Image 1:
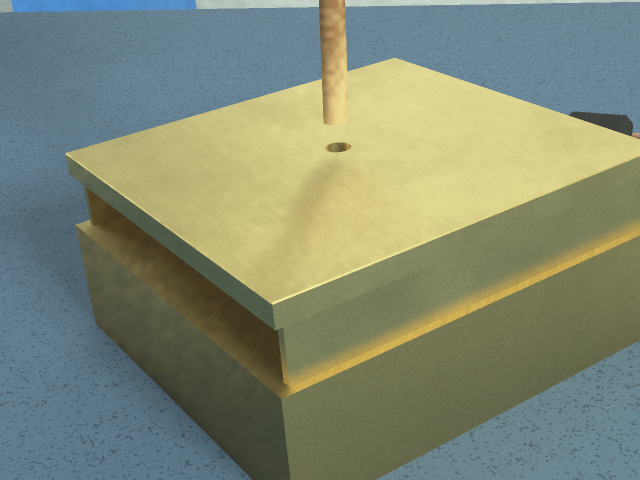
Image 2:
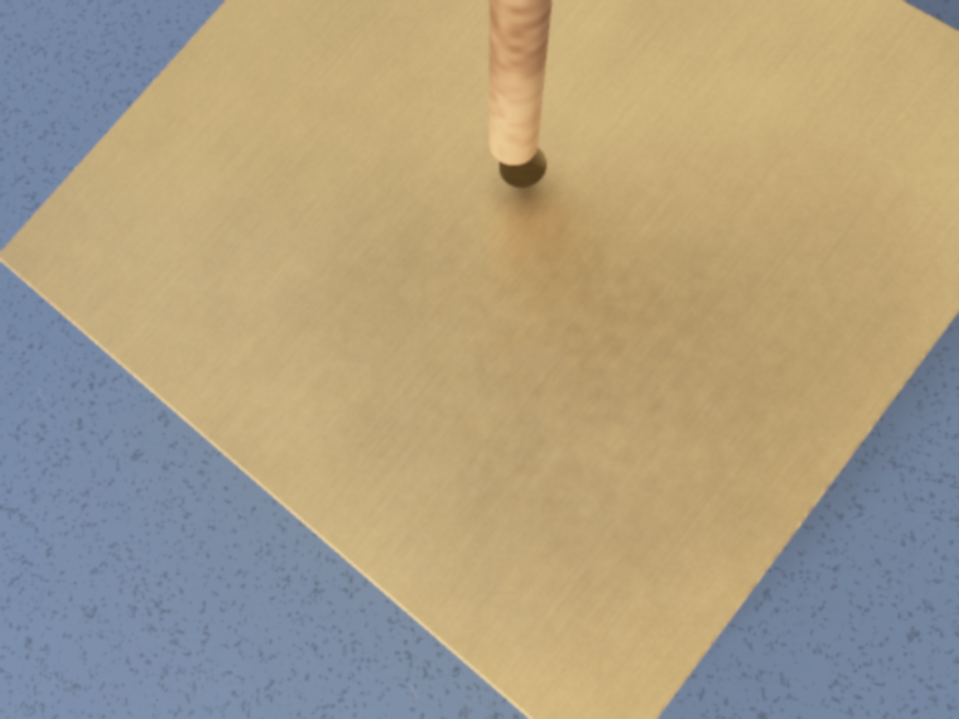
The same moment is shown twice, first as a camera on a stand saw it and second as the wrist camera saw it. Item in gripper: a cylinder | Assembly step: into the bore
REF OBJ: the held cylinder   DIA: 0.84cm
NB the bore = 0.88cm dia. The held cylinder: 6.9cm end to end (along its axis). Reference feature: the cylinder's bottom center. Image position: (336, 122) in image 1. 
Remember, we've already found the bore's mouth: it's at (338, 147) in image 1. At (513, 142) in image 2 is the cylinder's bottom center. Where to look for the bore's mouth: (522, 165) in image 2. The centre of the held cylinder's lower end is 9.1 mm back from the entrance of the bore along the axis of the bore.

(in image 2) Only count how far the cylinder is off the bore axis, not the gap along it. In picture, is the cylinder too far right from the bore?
No
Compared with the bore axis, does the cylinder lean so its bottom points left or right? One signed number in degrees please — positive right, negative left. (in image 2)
-7.7
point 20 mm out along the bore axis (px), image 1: (333, 90)
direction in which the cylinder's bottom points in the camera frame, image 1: [0.04, 0.94, 0.33]
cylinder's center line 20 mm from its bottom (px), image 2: (516, 80)
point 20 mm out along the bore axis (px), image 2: (509, 109)
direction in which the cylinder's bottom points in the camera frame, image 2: [0.01, 0.27, 0.96]
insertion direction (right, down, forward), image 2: [0.15, 0.26, 0.95]
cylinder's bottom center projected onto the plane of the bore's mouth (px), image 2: (519, 166)
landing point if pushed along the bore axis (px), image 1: (338, 147)
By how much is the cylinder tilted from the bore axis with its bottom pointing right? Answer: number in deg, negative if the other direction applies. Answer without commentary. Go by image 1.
-2.3
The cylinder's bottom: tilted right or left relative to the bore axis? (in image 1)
left
